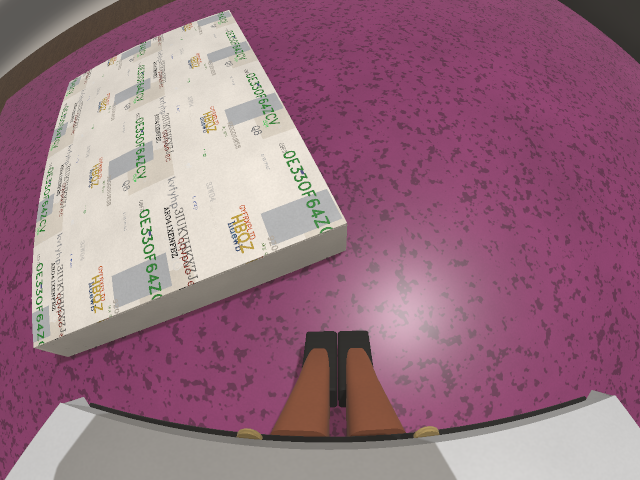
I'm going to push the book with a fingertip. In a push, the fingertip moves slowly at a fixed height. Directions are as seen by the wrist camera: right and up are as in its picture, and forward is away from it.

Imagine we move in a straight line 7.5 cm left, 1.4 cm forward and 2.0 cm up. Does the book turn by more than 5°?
Yes.

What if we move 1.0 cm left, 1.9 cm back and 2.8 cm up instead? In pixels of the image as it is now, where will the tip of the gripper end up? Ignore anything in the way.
(306, 264)

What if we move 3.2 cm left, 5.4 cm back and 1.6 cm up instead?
(176, 338)
